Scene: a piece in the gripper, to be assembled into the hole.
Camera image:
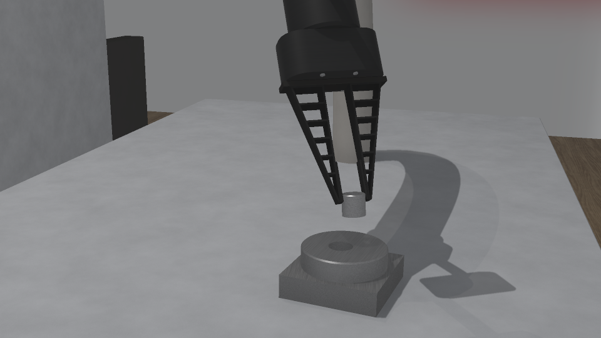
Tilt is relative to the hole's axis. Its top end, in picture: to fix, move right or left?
right

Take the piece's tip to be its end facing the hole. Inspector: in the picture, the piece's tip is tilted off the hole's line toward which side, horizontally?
Right

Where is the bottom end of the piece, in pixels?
(353, 215)

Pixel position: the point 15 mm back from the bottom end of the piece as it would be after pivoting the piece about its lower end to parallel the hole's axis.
(354, 200)

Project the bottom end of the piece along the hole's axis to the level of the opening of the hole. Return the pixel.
(352, 242)

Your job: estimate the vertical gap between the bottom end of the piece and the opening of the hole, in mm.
28.2 mm

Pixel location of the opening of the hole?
(340, 246)

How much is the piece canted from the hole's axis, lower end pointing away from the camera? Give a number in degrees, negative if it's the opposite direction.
-7

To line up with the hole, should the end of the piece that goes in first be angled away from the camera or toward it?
away

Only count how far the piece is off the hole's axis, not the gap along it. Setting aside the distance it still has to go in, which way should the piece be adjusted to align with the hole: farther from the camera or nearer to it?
Nearer

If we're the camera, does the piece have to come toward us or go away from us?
toward us
